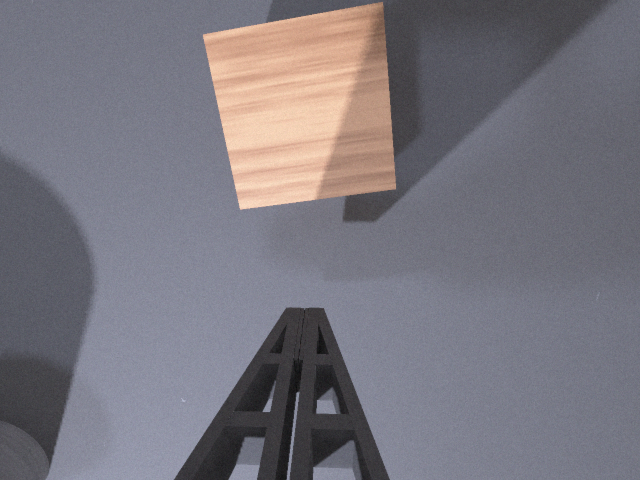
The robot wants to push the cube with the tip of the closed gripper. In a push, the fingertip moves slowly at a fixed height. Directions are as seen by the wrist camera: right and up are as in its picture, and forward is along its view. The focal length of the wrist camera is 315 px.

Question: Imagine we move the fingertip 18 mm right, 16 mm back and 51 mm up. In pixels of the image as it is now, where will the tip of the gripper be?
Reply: (365, 165)

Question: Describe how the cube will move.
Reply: It slides, and turns counterclockwise by about 20° (seen from above).
